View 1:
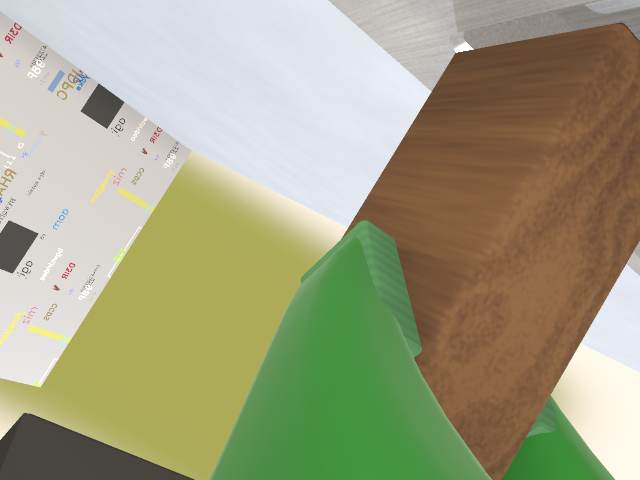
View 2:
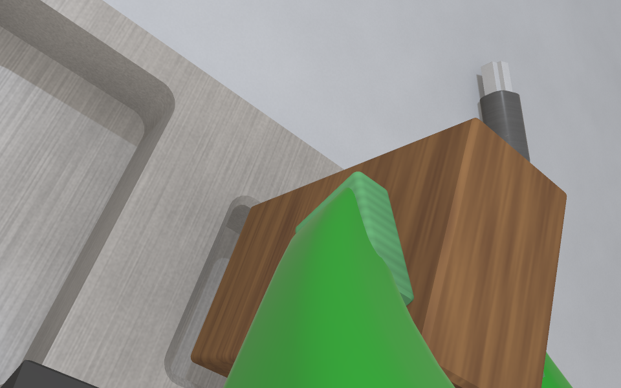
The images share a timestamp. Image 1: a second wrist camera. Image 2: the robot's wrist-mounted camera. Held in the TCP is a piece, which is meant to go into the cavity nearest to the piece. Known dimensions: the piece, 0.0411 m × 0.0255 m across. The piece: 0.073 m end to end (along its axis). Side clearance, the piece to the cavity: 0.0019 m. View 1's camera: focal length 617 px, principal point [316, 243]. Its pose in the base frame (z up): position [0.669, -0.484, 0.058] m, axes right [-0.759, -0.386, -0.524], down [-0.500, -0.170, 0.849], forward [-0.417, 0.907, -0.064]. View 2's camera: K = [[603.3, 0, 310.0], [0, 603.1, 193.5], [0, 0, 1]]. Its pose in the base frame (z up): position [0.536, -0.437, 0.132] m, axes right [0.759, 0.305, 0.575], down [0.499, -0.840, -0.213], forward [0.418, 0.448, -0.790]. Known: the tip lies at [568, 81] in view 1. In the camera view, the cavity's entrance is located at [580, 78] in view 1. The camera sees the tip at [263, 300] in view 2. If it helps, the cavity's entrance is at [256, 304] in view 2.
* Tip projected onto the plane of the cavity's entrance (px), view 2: [261, 300]
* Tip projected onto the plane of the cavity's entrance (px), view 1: [571, 76]
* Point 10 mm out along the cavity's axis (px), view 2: [277, 301]
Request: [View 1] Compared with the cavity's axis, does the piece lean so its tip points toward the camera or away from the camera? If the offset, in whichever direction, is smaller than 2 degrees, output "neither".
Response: neither
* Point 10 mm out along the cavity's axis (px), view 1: [552, 125]
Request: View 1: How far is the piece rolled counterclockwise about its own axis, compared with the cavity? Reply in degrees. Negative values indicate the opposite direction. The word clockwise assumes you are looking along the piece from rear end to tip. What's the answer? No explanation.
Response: 0
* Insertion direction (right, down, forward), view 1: [0.52, -0.85, 0.06]
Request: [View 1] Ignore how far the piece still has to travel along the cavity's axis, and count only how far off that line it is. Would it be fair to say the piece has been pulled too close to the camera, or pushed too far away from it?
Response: pushed
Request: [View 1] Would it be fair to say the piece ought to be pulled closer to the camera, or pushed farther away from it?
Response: pulled
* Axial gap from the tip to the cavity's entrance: 1.1 mm
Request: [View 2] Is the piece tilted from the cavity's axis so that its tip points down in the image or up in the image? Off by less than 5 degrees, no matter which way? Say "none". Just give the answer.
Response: none
